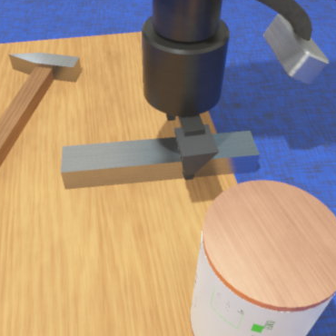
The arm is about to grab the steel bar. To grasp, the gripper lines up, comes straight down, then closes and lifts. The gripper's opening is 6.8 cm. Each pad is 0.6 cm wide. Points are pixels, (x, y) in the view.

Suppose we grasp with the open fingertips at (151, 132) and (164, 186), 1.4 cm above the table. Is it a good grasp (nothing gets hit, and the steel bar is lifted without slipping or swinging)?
Yes
